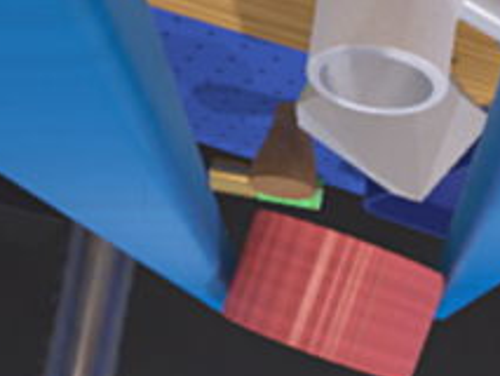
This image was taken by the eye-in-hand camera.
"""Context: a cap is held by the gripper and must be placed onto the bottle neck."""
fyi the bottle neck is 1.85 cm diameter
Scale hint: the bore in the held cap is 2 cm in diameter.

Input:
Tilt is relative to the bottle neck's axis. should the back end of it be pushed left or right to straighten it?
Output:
right
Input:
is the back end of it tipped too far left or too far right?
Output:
left
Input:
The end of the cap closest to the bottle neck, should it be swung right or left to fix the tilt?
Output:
It should be swung left.
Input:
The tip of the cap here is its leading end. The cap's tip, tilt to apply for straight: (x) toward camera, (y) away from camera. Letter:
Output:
y
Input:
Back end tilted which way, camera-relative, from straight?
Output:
Away from the camera.
